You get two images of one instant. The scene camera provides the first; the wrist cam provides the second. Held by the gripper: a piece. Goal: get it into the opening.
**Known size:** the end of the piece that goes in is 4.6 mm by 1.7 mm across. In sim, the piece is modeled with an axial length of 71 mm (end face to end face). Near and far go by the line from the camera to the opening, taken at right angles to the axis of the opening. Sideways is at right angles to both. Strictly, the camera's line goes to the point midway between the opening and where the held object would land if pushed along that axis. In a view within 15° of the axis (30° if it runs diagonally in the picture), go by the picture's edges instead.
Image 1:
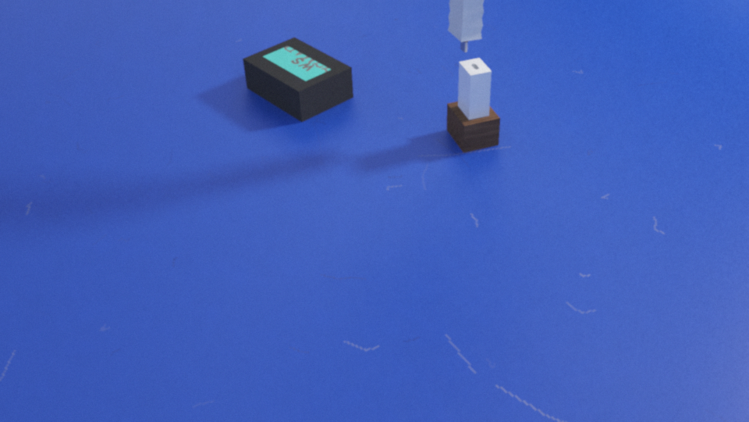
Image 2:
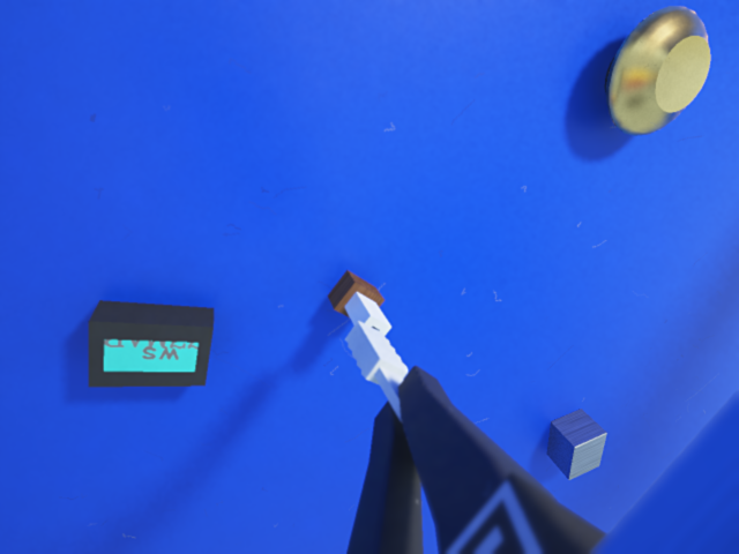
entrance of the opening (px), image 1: (475, 66)
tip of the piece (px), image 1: (463, 50)
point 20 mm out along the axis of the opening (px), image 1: (477, 20)
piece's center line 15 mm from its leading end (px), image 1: (465, 14)
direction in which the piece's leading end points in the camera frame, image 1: [0.00, 0.83, 0.55]
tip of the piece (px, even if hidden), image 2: (359, 328)
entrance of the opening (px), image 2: (374, 329)
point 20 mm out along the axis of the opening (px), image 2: (392, 359)
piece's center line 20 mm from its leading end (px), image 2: (375, 355)
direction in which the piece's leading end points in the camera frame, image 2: [-0.31, -0.36, 0.88]
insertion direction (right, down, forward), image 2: [-0.33, -0.43, 0.84]
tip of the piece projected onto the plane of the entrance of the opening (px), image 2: (357, 323)
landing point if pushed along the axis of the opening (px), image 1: (463, 57)
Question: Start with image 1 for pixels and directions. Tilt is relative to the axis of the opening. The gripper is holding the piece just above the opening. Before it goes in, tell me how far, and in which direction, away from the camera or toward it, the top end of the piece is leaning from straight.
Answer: 4.8 degrees, away from the camera
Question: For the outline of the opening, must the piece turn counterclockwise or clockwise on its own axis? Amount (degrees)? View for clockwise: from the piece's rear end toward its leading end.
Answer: Unclear from this view: probably between 20.0 degrees clockwise and 12.0 degrees counterclockwise. A closer look or another angle would help.
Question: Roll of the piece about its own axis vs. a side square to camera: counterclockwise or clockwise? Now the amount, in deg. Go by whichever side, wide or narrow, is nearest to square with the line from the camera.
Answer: Hard to tell from this view: probably between 2.0 degrees counterclockwise and 43.0 degrees counterclockwise. I'd look again from closer, or from another side.
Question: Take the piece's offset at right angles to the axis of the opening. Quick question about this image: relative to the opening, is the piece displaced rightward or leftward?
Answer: It's displaced leftward.
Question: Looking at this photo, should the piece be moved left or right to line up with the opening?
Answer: It should be moved right.
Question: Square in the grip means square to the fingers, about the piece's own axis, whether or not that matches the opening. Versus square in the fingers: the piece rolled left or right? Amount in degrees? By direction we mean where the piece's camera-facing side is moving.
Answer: Unclear from this view: probably between 10.0 degrees left and 21.0 degrees right. A closer look or another angle would help.
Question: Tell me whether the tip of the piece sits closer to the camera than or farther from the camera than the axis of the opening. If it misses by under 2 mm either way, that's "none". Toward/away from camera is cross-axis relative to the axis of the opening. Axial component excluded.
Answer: farther
